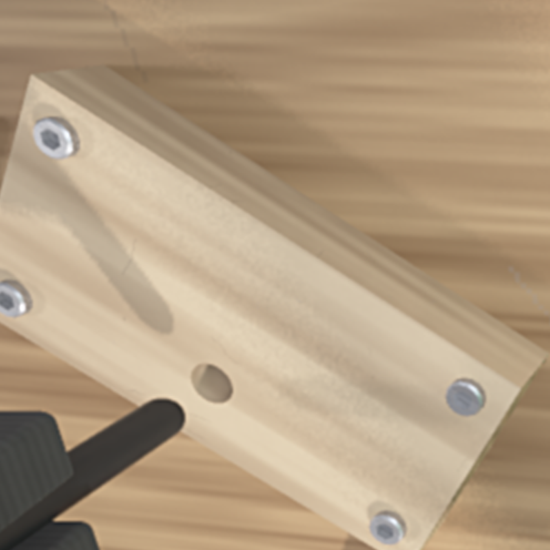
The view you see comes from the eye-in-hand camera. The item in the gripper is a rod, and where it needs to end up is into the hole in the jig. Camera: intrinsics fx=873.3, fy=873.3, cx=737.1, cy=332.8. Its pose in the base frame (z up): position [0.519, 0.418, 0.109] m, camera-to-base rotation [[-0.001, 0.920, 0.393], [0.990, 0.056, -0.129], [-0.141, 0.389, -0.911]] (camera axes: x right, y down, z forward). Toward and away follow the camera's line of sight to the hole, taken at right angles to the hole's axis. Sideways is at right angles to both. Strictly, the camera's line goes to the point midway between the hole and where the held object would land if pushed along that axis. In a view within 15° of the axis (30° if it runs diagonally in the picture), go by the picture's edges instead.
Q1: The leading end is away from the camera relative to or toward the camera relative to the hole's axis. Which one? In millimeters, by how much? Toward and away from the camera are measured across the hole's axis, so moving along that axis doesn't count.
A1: Away, 0.3 mm

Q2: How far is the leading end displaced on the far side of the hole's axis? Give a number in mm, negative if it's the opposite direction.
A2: 0.3

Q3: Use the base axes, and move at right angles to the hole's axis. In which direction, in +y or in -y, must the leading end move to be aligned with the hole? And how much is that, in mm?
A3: +y, 0.1 mm
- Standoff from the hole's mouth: 6.9 mm
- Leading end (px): x=176, y=409
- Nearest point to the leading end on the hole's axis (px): x=175, y=406

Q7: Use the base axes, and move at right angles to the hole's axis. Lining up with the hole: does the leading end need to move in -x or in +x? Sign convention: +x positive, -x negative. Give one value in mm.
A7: -0.4

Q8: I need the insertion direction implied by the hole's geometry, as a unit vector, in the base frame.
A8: [0.00, 0.00, -1.00]
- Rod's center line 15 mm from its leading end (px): x=83, y=469
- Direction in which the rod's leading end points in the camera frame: [0.14, -0.40, 0.91]
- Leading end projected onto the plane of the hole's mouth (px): x=211, y=385

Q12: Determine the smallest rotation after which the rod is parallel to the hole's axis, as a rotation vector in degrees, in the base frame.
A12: [0, 0, 0]
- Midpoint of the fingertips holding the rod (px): x=38, y=497
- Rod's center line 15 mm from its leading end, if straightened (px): x=83, y=468

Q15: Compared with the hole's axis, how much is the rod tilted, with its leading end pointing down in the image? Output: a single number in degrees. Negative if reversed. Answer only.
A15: -0.4
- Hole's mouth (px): x=211, y=383
